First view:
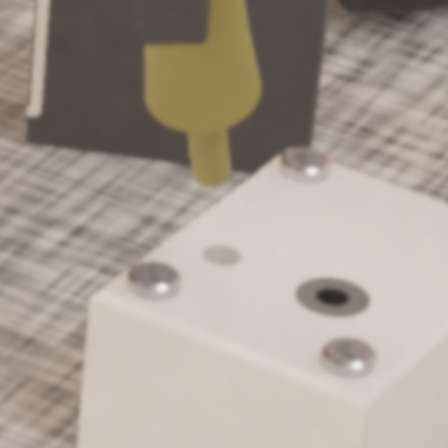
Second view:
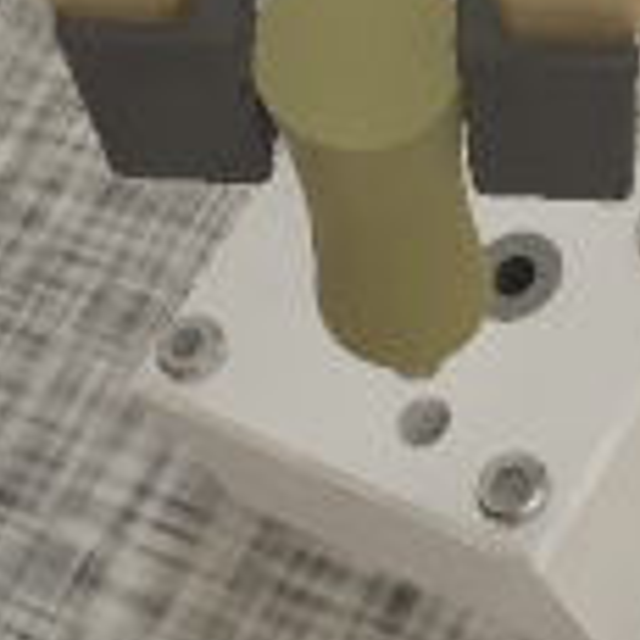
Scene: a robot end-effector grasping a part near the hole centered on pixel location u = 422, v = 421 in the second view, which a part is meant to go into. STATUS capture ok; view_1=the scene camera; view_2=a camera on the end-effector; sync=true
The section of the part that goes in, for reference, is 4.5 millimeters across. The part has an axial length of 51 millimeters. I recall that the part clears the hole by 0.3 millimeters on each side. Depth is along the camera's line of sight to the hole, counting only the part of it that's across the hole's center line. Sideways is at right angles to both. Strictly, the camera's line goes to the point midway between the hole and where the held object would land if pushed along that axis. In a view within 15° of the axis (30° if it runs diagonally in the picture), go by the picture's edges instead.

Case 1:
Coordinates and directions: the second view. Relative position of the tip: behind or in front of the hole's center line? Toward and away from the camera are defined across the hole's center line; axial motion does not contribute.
in front
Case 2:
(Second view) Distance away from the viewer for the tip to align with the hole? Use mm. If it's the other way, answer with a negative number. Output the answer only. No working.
5.3
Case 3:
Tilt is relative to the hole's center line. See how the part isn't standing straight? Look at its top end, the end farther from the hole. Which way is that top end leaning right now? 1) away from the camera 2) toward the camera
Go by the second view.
2
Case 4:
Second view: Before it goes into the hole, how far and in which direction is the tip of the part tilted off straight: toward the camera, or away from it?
18° away from the camera
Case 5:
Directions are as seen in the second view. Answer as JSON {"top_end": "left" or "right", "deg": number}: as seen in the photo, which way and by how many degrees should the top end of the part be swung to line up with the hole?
{"top_end": "left", "deg": 10}
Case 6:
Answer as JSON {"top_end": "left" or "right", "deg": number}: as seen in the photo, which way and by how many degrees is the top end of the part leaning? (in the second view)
{"top_end": "right", "deg": 10}
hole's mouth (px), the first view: (222, 254)
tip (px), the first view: (211, 173)
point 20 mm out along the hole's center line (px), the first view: (238, 111)
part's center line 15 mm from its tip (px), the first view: (202, 86)
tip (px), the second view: (417, 357)
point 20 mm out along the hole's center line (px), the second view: (328, 303)
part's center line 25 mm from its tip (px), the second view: (392, 227)
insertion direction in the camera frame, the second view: [0.29, 0.38, 0.88]
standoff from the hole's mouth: 14.3 mm
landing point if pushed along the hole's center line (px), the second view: (480, 439)
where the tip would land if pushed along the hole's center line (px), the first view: (200, 275)
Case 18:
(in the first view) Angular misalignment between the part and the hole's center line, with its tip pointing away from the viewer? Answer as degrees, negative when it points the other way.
19
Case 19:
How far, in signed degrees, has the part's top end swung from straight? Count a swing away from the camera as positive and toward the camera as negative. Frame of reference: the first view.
-19°
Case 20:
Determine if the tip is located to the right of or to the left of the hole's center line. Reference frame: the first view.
left
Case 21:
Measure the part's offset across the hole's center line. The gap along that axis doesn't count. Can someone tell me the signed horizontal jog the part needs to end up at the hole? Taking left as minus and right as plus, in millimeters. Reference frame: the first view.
+2.3 mm
